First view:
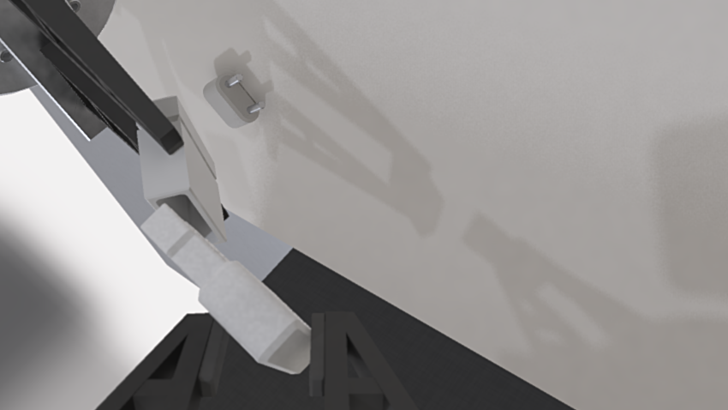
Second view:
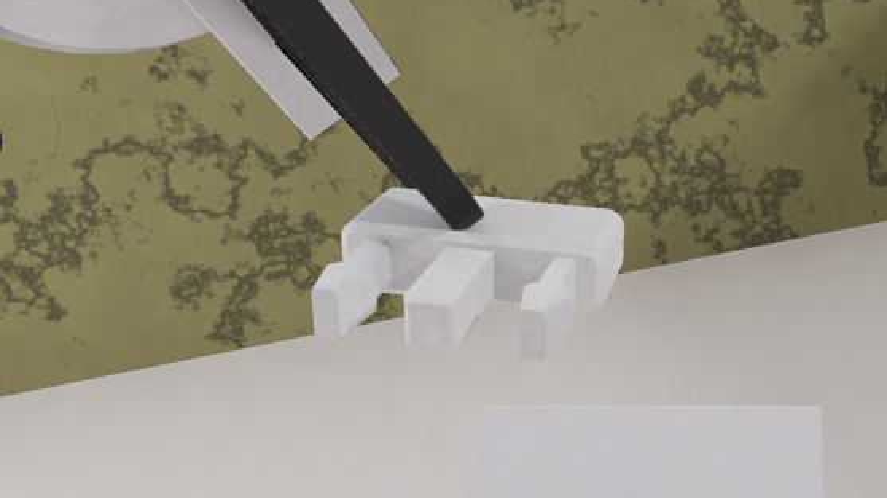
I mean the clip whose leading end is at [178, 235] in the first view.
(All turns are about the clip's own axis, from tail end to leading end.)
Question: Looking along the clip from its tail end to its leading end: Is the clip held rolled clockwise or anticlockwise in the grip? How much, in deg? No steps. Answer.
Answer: 10 degrees anticlockwise
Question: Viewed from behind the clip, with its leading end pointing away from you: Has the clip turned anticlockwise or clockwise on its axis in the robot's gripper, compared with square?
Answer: anticlockwise
